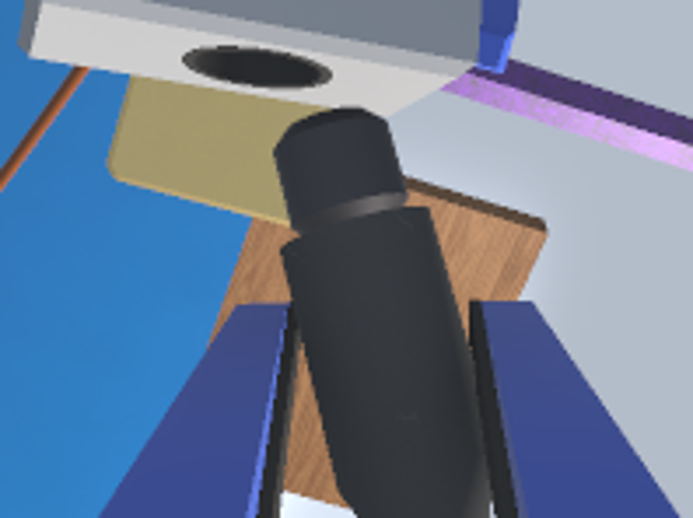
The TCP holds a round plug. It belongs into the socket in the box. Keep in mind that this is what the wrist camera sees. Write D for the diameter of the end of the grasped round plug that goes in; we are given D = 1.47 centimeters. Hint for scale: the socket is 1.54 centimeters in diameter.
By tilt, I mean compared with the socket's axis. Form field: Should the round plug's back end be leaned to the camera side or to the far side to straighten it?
The back end should be leaned 4° to the far side.

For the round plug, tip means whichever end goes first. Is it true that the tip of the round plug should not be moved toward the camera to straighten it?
No

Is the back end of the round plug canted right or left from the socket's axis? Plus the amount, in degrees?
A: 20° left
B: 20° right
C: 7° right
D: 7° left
B

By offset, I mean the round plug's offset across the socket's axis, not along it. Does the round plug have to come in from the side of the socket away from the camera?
Yes

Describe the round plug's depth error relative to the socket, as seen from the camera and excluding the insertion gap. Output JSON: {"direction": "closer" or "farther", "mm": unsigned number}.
{"direction": "farther", "mm": 7.2}

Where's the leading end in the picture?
x=326, y=121

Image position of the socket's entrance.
x=257, y=68

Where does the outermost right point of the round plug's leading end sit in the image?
x=365, y=112

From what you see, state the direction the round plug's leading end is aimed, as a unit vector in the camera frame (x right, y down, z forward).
[-0.26, -0.91, 0.33]

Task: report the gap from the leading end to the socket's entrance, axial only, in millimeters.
3.9

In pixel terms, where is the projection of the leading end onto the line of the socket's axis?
x=253, y=100

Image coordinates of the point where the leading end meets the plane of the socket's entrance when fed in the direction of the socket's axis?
x=329, y=91
